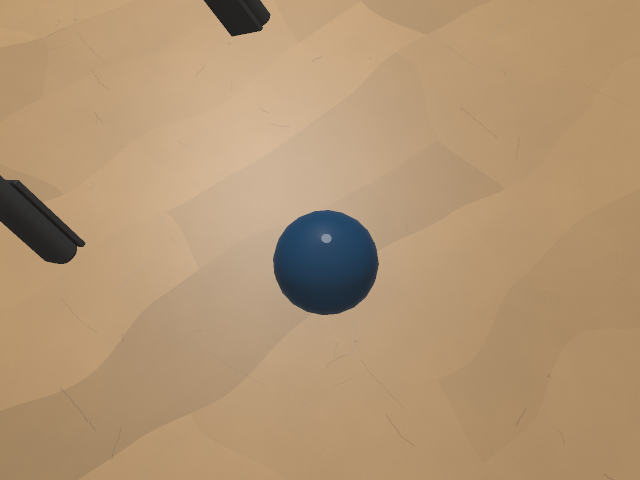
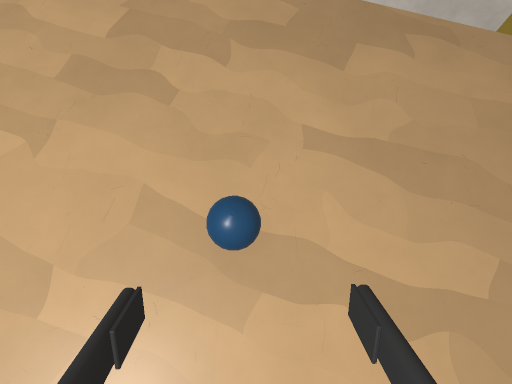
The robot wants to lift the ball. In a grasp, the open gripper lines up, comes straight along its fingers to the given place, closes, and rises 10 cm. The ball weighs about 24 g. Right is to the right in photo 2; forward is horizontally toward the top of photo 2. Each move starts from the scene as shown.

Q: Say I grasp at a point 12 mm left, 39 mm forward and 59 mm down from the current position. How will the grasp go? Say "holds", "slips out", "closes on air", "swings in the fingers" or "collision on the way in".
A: slips out

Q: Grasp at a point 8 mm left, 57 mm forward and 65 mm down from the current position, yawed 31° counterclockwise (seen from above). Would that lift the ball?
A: Yes

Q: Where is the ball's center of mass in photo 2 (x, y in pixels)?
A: (233, 222)

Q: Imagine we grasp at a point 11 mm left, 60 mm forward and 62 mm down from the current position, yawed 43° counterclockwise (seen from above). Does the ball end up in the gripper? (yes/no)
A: yes

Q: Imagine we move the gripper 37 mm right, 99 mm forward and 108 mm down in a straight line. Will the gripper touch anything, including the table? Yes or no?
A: Yes

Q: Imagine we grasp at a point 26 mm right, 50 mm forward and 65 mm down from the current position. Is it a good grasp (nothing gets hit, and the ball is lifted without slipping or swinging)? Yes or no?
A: No

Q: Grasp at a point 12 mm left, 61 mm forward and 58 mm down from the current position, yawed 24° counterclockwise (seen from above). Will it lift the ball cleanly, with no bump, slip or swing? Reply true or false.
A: true

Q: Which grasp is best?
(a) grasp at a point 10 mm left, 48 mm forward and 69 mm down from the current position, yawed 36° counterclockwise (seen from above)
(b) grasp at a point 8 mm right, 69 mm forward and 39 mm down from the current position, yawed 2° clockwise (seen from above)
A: (a)

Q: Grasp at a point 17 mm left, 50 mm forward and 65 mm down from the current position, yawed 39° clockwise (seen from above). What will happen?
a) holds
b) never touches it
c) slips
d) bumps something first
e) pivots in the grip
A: a
